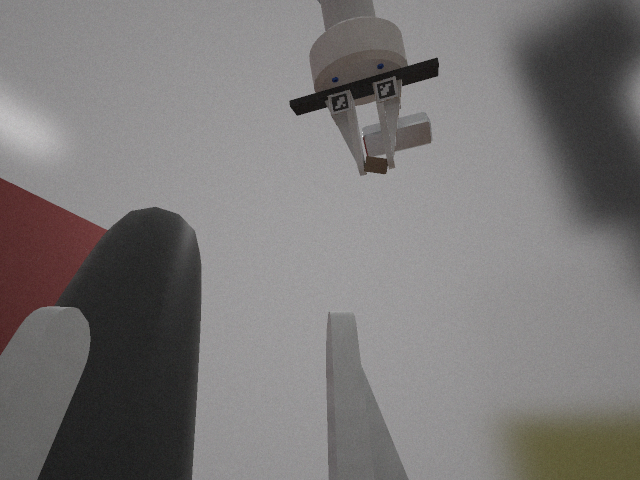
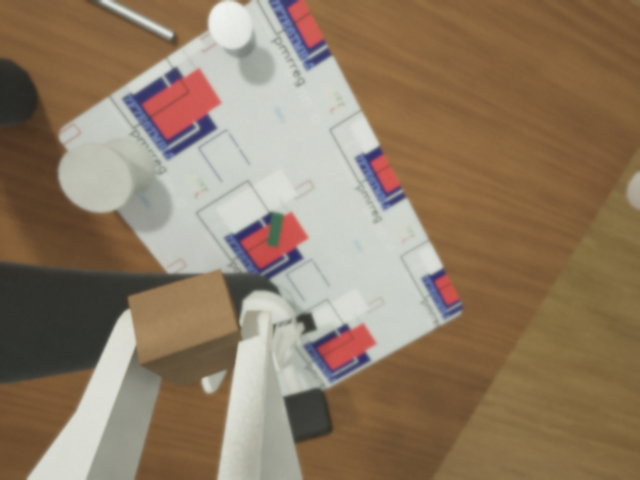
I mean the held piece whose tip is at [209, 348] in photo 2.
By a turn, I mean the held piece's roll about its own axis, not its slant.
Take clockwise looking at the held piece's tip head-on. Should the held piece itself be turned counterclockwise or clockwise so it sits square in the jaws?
Counterclockwise
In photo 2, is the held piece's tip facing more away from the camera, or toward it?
Away
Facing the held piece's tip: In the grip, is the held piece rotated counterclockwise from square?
No
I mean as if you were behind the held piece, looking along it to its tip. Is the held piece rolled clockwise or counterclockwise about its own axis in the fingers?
Counterclockwise
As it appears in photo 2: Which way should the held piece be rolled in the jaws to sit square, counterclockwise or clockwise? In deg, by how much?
Clockwise, 21°
